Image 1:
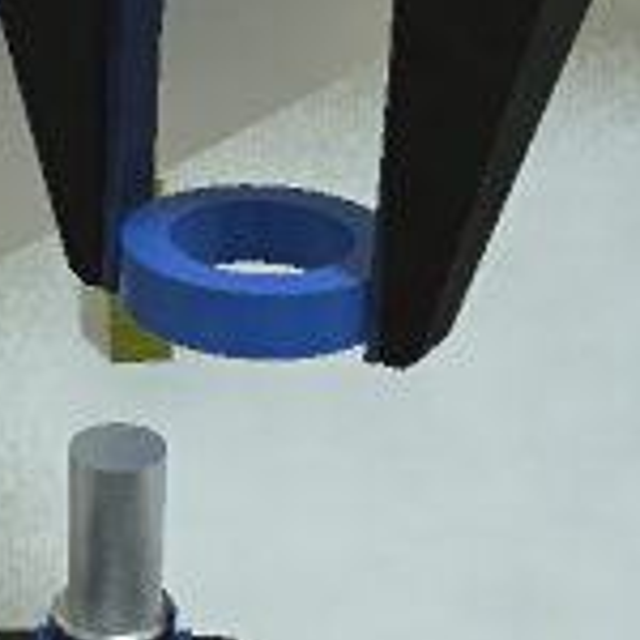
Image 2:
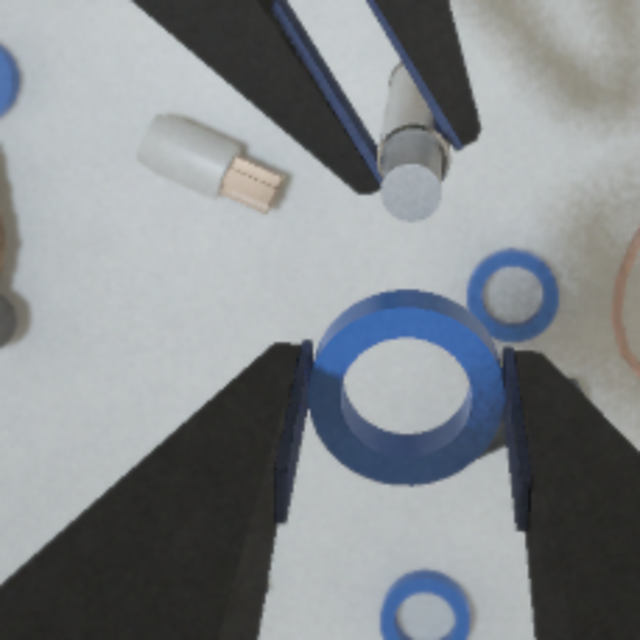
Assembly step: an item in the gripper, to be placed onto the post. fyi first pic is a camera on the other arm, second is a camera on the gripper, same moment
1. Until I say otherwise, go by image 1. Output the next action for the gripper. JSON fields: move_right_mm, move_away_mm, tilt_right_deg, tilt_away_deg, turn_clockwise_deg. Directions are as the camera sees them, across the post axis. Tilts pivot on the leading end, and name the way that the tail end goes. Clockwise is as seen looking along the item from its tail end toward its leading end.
{"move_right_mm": -12.2, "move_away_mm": -22.8, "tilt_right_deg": 0, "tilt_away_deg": 0, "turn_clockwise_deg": 0}
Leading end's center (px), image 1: (258, 300)
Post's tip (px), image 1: (118, 446)
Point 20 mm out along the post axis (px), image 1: (123, 233)
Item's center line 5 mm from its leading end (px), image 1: (261, 252)
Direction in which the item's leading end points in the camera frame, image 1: [-0.03, 0.91, 0.42]
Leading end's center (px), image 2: (406, 376)
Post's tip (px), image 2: (411, 193)
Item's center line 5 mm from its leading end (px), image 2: (406, 392)
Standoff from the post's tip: 4 mm
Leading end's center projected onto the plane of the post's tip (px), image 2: (407, 364)
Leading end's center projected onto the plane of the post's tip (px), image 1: (256, 335)
